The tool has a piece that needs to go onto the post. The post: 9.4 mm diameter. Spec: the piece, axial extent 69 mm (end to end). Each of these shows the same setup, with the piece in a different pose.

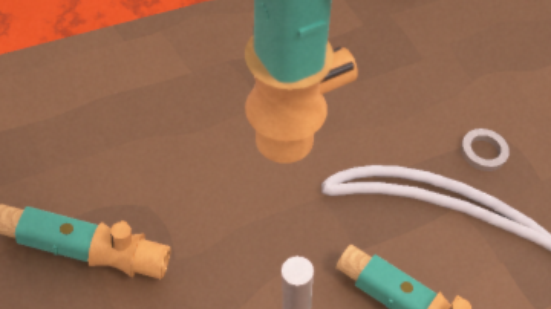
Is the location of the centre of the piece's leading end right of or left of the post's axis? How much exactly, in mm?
3.7 mm left
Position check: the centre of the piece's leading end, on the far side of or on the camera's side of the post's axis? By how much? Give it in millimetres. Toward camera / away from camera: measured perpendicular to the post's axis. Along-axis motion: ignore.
3.2 mm to the far side
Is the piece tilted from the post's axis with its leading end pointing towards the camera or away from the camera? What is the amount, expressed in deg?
2° towards
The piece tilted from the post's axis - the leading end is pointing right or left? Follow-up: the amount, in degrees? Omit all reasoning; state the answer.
2° left
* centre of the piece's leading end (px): (284, 140)

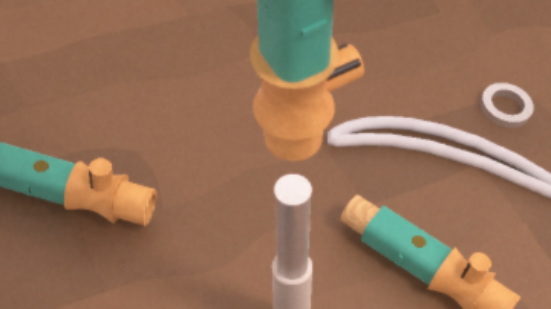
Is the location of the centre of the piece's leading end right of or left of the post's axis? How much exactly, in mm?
0.0 mm
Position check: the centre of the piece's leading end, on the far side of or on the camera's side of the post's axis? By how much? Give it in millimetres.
0.0 mm
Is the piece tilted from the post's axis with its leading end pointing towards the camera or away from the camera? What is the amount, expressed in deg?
0°
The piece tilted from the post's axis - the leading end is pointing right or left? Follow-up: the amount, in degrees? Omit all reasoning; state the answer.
0°
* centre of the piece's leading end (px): (293, 138)

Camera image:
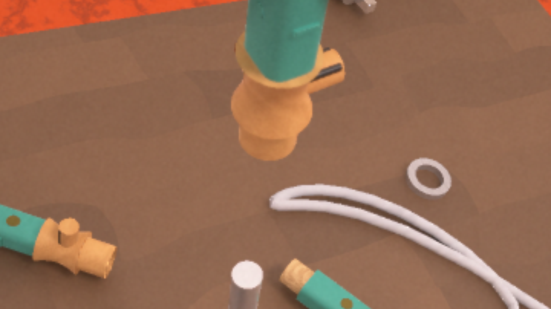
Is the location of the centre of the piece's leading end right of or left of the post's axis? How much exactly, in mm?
0.0 mm
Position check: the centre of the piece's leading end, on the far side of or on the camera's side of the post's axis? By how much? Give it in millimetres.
0.0 mm
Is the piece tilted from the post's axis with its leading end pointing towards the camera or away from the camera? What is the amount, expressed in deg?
0°
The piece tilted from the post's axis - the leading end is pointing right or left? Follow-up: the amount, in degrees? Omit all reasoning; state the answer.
0°
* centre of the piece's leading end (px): (267, 137)

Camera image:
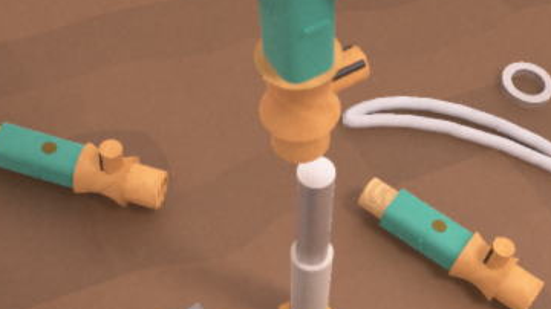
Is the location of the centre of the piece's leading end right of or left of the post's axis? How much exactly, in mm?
4.0 mm left
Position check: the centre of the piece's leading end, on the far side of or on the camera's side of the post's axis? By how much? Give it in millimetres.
0.8 mm to the far side
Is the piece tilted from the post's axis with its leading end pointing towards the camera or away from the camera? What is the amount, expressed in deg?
2° towards
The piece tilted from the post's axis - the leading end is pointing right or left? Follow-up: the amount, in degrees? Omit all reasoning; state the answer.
2° right
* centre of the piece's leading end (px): (300, 140)

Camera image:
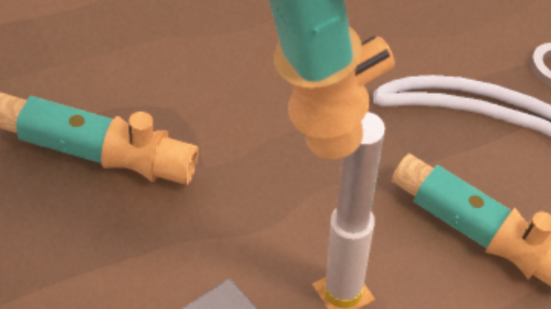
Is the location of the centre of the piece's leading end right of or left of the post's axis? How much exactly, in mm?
6.7 mm left
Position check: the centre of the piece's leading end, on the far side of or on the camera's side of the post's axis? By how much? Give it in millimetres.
4.1 mm to the camera's side
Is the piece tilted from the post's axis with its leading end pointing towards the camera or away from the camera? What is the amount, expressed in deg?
1° away
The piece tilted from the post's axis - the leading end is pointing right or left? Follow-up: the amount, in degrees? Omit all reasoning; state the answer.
10° right
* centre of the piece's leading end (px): (334, 135)

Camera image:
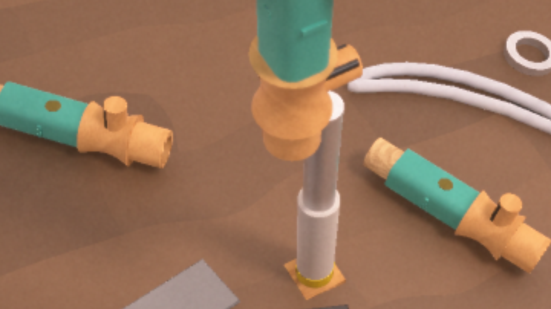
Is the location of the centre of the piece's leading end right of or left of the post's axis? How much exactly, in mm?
7.5 mm left
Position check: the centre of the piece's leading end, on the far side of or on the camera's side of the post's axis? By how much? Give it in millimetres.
11.7 mm to the camera's side
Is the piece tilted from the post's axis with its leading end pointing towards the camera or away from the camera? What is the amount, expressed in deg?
0°
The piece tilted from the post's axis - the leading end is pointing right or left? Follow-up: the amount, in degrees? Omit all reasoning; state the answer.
0°
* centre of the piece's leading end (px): (291, 137)

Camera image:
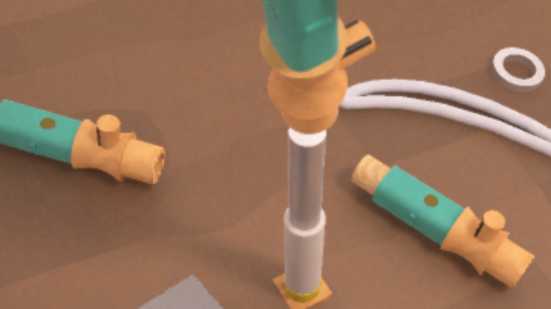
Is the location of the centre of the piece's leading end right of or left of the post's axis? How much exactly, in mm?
0.4 mm right
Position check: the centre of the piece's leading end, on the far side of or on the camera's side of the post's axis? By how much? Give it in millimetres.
2.6 mm to the camera's side
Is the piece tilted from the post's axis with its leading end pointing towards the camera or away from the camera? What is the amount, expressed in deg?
9° away
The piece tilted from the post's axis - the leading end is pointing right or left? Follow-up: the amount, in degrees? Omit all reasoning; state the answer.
4° right
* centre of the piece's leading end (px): (310, 110)
